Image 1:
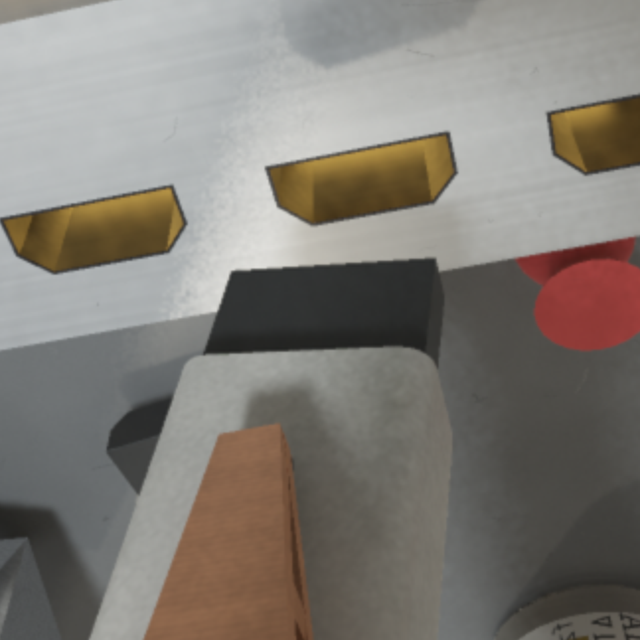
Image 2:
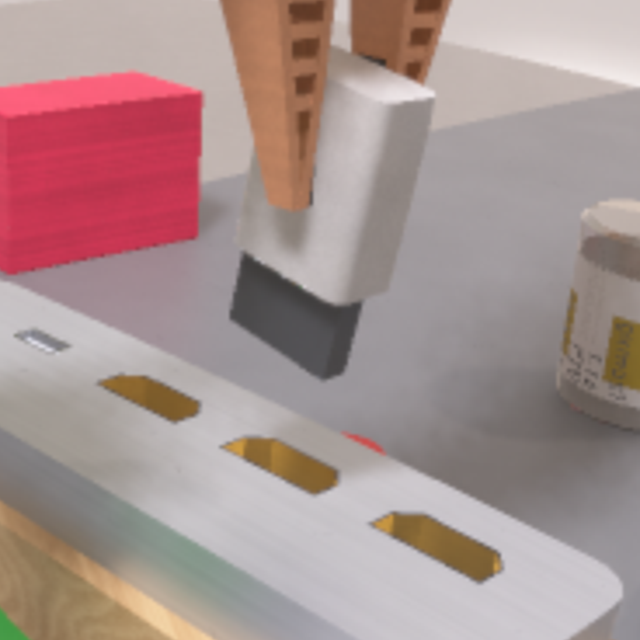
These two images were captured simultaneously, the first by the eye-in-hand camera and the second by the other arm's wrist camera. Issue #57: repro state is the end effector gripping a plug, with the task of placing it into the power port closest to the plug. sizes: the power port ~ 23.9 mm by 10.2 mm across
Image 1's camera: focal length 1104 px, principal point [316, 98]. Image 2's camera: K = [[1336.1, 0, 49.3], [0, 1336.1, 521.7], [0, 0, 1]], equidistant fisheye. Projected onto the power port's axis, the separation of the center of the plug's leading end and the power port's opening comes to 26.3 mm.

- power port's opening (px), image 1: [364, 182]
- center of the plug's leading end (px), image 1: [340, 294]
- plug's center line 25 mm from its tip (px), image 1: [302, 480]
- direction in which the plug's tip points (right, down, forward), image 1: [0.16, -0.55, 0.82]
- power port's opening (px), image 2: [285, 462]
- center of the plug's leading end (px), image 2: [292, 343]
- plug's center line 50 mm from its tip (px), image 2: [352, 78]
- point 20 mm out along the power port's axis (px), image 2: [294, 364]
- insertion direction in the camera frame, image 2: [0.00, 0.86, 0.50]
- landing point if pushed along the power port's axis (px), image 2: [281, 475]
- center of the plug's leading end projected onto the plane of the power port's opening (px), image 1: [335, 160]
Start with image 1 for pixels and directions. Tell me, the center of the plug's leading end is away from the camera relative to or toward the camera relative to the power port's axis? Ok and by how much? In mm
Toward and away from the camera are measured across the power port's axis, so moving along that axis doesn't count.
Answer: toward, 4 mm
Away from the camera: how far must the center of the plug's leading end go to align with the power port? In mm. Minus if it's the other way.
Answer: 4
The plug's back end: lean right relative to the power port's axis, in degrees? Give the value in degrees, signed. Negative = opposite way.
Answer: -10
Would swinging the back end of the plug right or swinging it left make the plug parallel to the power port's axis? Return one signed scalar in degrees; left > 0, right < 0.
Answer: -10
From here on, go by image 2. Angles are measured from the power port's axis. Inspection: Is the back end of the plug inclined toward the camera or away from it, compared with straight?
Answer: The back end is inclined 7° toward the camera.
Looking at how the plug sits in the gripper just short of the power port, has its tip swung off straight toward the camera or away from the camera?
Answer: Its tip has swung 7° away from the camera.
